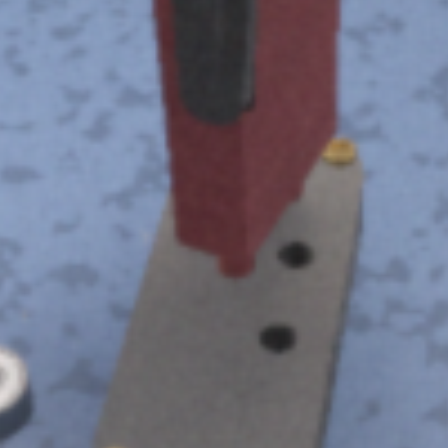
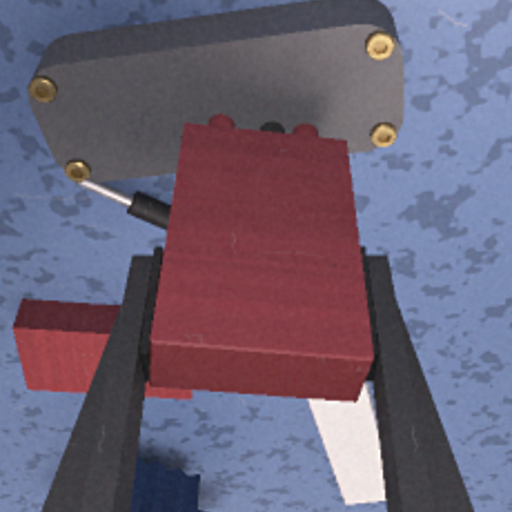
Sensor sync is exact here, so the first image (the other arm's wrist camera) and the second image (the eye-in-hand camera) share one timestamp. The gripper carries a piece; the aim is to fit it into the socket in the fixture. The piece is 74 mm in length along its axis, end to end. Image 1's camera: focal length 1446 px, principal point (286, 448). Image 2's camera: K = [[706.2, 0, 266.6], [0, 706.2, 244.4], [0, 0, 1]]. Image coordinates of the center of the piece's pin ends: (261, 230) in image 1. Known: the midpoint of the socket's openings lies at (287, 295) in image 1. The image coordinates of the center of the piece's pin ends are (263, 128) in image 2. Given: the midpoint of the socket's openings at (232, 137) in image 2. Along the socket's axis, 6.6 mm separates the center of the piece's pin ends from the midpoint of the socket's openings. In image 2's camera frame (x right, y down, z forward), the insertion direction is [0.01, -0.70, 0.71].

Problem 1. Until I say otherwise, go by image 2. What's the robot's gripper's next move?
Roll the piece 16° counterclockwise, as seen from its rear end. Shift the piece 7.8 mm left and 7.9 mm away from the camera. Then guide it straight in.
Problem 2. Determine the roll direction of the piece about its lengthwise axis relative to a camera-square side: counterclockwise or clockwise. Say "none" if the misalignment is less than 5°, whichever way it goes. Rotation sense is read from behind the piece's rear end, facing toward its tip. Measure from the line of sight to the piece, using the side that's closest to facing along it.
Clockwise
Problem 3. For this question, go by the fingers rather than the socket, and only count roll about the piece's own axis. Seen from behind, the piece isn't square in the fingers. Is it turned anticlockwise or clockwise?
clockwise
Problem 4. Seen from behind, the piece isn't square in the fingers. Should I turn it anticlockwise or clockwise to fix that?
anticlockwise
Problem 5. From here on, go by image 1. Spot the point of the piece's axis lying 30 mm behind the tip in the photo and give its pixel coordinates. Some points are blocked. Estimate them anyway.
(256, 96)
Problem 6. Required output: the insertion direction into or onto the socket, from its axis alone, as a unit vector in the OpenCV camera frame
[0.01, 0.62, 0.79]
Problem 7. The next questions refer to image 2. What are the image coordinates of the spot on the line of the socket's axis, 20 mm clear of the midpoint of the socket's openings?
(228, 185)
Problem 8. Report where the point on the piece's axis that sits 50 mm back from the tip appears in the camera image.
(260, 275)
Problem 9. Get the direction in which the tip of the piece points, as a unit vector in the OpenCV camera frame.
[0.01, -0.70, 0.71]
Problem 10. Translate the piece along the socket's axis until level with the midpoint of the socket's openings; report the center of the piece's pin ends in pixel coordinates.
(263, 113)
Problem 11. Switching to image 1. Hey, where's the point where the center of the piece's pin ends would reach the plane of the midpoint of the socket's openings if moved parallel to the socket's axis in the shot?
(262, 256)
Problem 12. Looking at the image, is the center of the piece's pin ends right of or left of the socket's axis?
Left
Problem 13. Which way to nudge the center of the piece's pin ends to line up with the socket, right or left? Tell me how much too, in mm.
Right, 4.4 mm
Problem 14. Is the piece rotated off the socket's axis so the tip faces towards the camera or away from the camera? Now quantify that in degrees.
0°
